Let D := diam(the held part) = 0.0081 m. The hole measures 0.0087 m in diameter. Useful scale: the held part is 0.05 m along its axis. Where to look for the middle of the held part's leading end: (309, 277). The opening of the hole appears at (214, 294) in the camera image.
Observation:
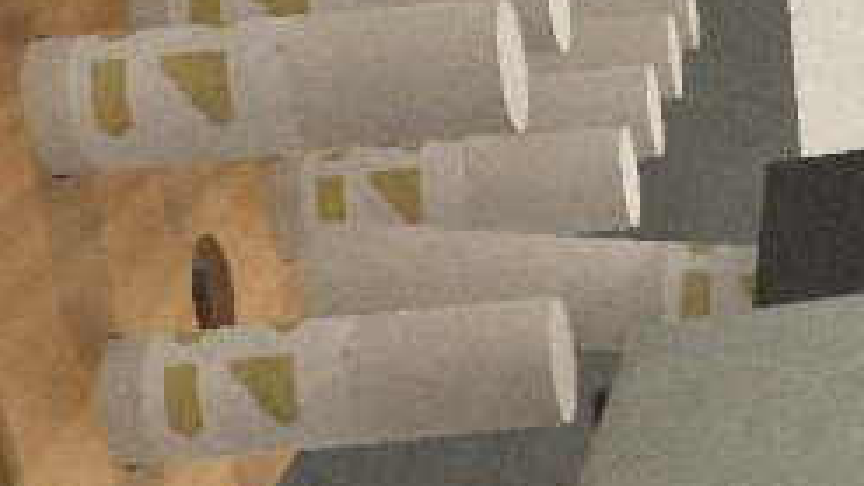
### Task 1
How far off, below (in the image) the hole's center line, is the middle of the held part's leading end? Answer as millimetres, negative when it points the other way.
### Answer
-0.6
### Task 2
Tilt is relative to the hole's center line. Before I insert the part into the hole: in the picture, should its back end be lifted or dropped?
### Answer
Lifted
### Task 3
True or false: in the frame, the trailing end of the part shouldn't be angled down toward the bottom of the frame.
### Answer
True
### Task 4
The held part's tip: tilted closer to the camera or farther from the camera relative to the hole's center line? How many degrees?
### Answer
Closer, 7°
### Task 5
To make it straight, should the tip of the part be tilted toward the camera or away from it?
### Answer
The tip should be tilted 7° away from the camera.
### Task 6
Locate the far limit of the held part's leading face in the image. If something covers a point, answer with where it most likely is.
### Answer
(317, 275)
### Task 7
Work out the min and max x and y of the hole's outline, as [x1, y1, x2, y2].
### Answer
[191, 234, 235, 355]
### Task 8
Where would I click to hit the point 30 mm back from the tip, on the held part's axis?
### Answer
(732, 301)
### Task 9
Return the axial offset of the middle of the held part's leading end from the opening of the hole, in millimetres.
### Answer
6.8 mm
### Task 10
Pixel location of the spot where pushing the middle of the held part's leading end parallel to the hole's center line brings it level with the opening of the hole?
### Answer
(212, 286)
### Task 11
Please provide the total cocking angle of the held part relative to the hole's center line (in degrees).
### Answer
11°
